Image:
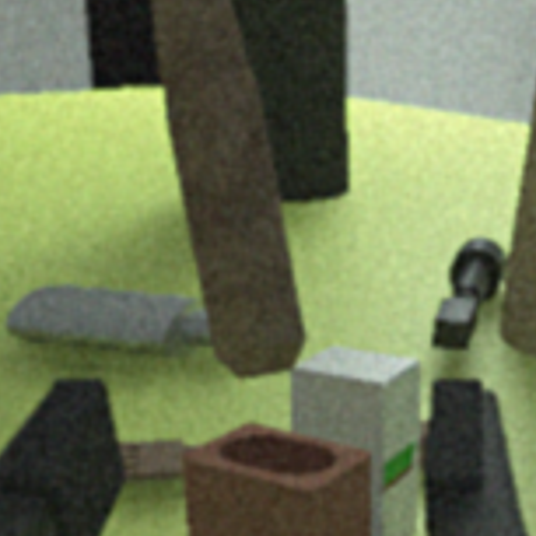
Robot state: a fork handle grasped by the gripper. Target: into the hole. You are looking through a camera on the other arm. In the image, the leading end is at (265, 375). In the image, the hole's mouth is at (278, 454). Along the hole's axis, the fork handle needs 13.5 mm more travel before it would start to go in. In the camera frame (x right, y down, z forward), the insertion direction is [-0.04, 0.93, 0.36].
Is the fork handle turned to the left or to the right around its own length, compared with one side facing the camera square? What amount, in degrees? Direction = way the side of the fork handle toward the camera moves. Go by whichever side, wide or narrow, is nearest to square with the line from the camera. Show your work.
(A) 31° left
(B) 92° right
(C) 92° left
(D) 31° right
Across its leading end, its midline runs from (248, 378) to (282, 371)
Square to the camera, that would run from (245, 378) to (286, 371)
So it's rolled about 31° to the right
Final answer: D

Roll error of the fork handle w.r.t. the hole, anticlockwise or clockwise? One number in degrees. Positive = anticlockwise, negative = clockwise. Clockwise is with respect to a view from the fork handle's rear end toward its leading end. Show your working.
Across its leading end, its midline runs from (248, 378) to (282, 371)
Matched to the hole, that would run from (252, 378) to (278, 372)
So it's rolled about 20° clockwise
Final answer: -20

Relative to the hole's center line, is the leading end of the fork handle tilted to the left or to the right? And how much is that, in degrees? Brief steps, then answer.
Leading end at (265, 375)
50 mm back along its center line: (194, 27)
If it were straight, that would be at (254, 11)
The difference has a component of 63.7 px to the left
At about 7.58 px/mm, that's 63.7 / 7.58 = 8.4 mm
Its rear end leans asin(8.4 / 50) = 10° that way, so its leading end points to the right
Final answer: 10° right

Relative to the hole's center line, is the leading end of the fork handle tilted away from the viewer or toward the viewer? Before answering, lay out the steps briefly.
If it were straight, the fork handle would be seen about 71° from end-on
It's seen about 88° from end-on
Its rear end leans 88 - 71 = 17° away from the viewer, so its leading end points toward the viewer
Final answer: toward

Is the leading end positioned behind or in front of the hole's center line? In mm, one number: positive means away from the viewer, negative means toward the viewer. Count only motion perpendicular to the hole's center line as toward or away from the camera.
-2.1

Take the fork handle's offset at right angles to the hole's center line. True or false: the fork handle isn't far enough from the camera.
True

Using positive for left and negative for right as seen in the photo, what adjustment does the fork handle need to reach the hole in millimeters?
-1.5 mm
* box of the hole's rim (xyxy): [219, 434, 337, 475]
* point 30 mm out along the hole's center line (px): (272, 260)
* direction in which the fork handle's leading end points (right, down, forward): [0.18, 0.98, 0.11]
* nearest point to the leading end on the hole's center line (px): (275, 370)
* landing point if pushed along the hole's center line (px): (268, 459)
